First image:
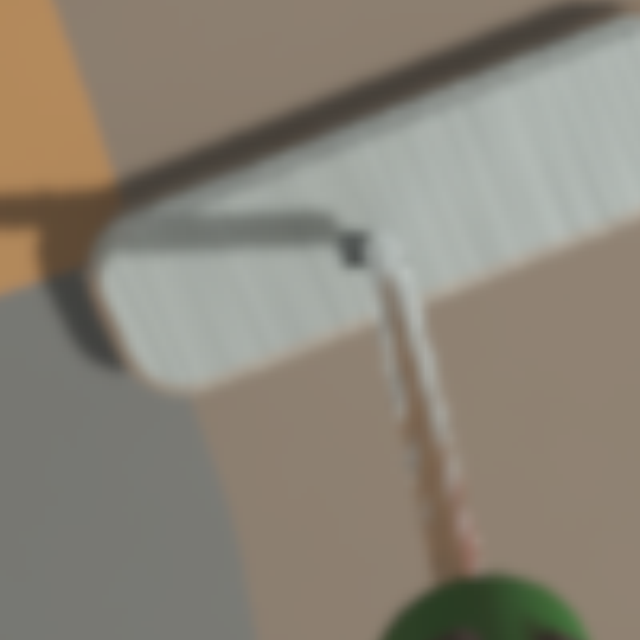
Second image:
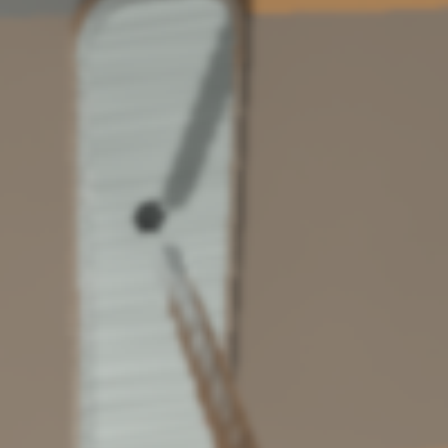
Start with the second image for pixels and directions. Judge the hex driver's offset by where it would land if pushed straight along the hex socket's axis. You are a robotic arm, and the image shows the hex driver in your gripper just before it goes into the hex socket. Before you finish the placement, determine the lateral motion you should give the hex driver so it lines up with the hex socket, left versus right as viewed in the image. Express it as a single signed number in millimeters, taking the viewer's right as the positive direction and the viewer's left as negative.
-1 mm
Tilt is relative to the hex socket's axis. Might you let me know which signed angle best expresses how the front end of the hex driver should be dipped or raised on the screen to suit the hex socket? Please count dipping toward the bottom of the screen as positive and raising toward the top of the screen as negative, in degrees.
+5°
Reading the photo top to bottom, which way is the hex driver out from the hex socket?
Toward the bottom
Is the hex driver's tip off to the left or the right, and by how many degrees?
The right, 7°
